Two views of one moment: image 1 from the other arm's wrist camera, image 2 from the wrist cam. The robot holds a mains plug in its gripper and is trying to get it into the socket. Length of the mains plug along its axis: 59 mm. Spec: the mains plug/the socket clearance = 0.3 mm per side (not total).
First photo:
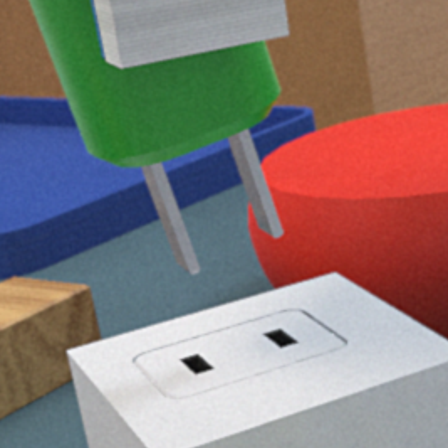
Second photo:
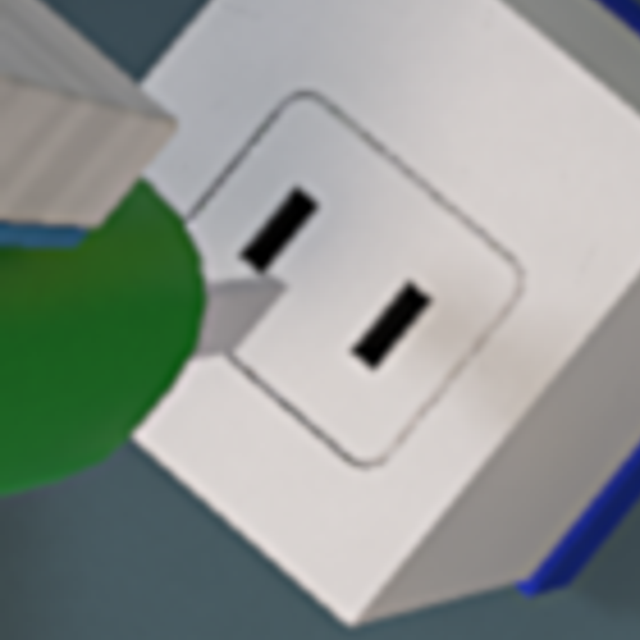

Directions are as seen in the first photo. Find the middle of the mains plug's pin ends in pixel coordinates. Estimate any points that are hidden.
(231, 250)

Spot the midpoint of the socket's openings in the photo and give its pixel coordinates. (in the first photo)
(239, 350)

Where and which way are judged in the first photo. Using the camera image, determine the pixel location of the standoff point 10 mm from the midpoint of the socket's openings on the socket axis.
(227, 286)

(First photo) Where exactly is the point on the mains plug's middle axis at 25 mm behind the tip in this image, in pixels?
(172, 85)

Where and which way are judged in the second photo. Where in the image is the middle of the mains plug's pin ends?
(186, 260)

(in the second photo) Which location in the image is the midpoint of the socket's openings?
(335, 278)

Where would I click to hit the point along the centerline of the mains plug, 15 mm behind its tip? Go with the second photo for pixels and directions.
(41, 274)

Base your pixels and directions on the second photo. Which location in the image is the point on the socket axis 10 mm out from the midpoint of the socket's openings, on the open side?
(248, 275)

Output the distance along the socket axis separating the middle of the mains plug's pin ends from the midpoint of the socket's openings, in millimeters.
15.0 mm

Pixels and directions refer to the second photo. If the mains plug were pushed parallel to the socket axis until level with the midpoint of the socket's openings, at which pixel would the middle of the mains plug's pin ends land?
(323, 265)

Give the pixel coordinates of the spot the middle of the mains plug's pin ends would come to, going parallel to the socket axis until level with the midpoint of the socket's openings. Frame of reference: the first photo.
(249, 348)

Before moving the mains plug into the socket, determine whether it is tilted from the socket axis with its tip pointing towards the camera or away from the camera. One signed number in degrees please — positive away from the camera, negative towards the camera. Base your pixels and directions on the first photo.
2.5

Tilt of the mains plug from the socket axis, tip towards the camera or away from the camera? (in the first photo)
Away

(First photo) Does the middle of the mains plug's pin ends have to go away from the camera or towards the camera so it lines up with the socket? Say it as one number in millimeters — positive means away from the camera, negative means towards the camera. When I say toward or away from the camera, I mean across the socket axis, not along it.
-0.3

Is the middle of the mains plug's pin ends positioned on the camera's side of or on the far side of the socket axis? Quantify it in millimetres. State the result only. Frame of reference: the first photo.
Far side, 0.3 mm

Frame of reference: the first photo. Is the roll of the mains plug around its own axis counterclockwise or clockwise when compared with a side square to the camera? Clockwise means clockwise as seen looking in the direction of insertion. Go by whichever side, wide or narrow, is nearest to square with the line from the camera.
Counterclockwise

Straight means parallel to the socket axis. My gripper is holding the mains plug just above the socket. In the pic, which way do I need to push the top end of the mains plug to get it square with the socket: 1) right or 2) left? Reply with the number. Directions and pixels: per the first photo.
1
